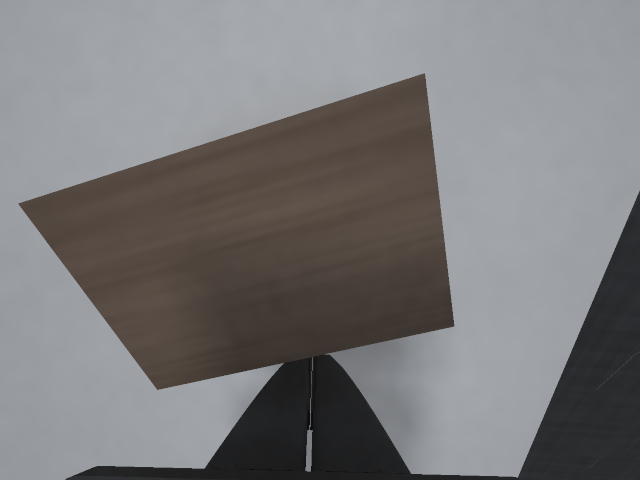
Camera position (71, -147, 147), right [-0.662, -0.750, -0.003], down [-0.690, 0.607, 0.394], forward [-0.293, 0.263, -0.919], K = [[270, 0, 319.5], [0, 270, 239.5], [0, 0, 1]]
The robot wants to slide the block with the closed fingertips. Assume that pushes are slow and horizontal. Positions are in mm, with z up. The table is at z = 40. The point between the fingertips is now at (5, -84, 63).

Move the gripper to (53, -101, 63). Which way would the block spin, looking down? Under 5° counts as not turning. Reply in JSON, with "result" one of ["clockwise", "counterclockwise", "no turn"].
{"result": "clockwise"}
